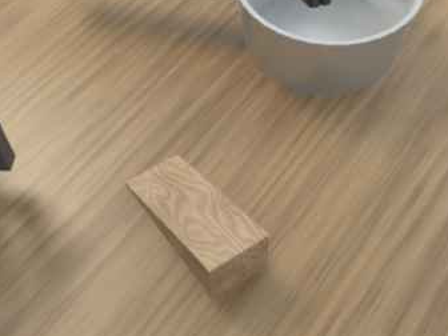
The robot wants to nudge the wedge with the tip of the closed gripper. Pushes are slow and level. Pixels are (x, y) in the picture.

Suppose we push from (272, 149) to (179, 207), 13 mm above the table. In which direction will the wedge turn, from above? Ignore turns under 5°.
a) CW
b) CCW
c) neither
b
